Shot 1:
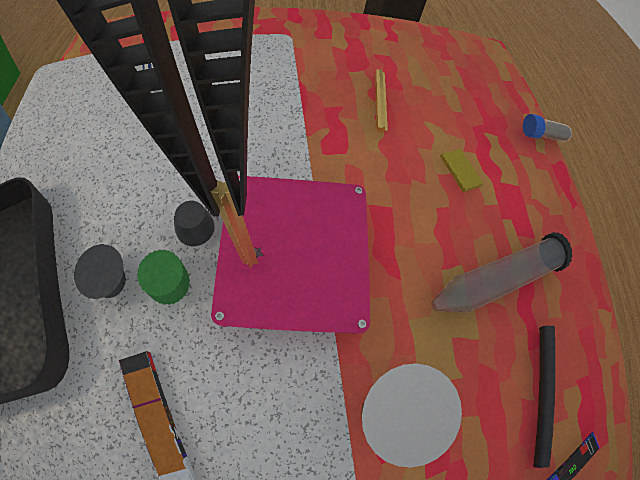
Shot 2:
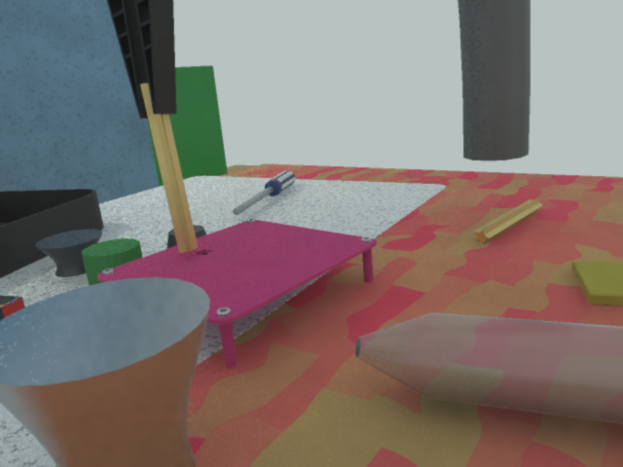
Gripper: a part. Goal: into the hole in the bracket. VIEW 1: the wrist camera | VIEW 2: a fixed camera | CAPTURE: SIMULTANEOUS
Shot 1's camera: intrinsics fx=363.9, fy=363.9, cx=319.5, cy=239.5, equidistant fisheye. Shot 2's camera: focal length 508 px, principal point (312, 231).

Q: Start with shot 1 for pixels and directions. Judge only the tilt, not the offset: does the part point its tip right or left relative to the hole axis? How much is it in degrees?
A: 5.2 degrees right

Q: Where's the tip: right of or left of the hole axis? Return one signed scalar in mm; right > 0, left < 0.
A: -4.0

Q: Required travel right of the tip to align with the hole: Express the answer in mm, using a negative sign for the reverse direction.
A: 4.0

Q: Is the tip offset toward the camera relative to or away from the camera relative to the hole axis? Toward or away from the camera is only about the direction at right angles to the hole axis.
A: toward

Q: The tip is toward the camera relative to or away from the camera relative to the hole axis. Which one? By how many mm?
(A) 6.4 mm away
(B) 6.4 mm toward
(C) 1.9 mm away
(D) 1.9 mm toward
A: B

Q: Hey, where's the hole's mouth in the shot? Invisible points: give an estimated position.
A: (256, 252)

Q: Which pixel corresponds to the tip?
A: (250, 261)

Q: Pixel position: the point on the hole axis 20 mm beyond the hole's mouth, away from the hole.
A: (254, 239)

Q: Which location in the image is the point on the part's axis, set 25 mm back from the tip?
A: (244, 245)

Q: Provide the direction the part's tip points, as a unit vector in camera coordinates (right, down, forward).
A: [-0.03, 0.41, 0.91]

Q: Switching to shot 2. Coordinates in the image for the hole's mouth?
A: (202, 252)

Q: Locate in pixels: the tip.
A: (187, 250)

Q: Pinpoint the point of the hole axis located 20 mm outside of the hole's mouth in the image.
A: (197, 216)

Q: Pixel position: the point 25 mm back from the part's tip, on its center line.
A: (177, 203)

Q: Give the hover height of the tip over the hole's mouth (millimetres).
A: 2.9

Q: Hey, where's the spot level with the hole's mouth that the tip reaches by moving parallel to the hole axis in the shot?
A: (188, 255)

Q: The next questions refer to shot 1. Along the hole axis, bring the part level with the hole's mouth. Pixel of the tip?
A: (251, 262)

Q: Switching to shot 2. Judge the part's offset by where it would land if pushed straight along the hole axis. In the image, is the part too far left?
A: Yes

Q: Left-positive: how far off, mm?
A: 7.4 mm
